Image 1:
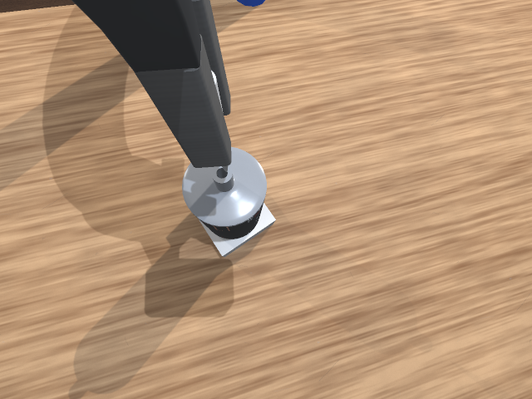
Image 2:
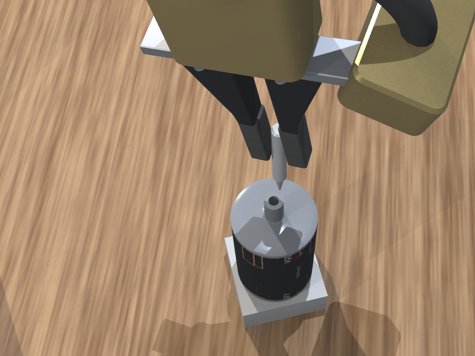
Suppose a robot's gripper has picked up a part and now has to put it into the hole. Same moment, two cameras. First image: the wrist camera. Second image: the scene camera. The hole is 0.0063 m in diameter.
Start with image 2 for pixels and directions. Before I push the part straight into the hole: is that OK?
No. Move the part 3 mm left and 2 mm towards the camera. Then slide it straight in.
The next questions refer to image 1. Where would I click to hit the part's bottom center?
[226, 170]
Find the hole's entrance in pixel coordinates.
[221, 173]
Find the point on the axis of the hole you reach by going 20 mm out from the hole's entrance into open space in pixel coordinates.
[217, 158]
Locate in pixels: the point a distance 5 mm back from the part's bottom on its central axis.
[225, 167]
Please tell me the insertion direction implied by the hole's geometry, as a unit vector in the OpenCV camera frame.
[-0.08, 0.24, 0.97]
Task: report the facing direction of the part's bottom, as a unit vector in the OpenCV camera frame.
[-0.06, 0.24, 0.97]
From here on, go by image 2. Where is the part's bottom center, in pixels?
[279, 189]
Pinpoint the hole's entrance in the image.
[273, 200]
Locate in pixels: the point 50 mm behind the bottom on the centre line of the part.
[279, 145]
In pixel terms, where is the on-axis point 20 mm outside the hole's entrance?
[273, 184]
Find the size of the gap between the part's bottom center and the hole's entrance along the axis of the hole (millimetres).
10 mm
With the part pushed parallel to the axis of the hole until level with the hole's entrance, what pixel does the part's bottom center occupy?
[279, 197]
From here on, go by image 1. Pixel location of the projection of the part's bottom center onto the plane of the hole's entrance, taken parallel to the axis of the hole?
[227, 177]
